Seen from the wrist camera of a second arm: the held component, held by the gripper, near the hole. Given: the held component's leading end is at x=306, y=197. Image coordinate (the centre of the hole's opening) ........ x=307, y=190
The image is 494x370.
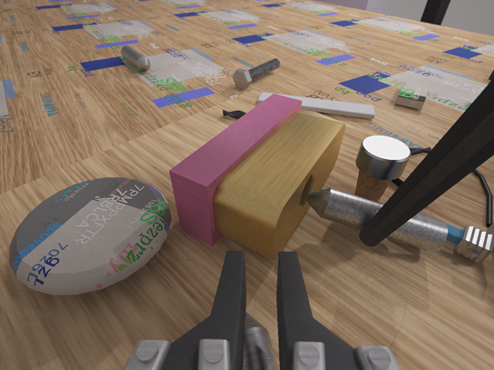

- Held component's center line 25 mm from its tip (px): x=353, y=211
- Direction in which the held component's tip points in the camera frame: [-0.95, -0.29, 0.13]
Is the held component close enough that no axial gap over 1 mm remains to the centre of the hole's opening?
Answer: Yes
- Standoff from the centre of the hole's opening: 1 mm
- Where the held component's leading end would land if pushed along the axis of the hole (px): x=305, y=196
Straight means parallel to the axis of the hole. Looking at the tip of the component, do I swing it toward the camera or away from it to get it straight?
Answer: Away
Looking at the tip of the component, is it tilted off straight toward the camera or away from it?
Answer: Toward
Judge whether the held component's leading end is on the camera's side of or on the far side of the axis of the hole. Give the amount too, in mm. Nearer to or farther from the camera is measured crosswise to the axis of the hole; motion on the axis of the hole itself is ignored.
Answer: Can't tell exactly from this view: somewhere between 8 mm to the camera's side and 4 mm to the far side. I'd look again from closer, or from another side.
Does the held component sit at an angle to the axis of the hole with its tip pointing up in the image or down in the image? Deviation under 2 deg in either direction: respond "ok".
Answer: Down
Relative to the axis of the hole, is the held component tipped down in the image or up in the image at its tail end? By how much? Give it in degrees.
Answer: 4 deg up
